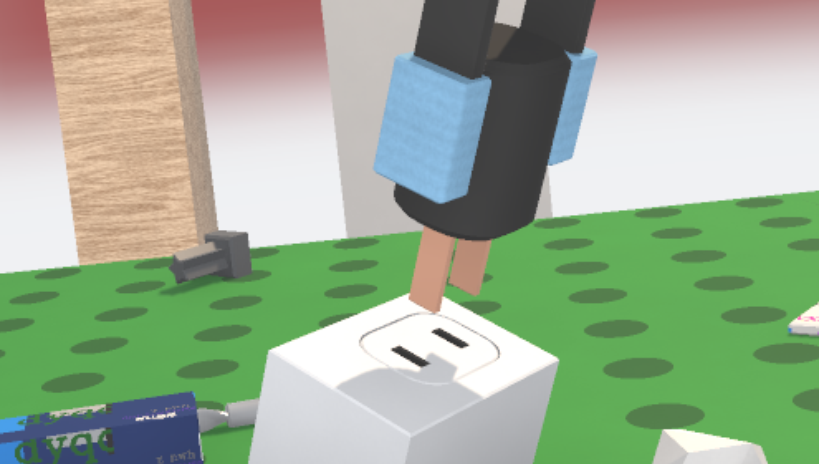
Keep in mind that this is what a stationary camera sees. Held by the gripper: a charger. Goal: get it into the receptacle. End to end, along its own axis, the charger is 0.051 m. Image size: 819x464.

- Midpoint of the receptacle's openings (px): (430, 347)
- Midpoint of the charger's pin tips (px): (443, 298)
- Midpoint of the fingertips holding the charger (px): (476, 164)
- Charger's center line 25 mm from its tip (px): (470, 177)
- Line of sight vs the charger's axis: 64 deg
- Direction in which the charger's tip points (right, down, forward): [-0.18, 0.92, 0.34]
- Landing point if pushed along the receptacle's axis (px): (432, 350)
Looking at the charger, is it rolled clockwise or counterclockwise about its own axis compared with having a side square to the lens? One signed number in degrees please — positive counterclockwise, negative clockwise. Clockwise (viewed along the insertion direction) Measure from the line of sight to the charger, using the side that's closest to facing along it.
-31
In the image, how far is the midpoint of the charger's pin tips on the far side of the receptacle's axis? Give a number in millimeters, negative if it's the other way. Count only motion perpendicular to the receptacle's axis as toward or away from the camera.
-1.0
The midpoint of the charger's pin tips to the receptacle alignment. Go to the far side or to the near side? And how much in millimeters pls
1.0 mm to the far side
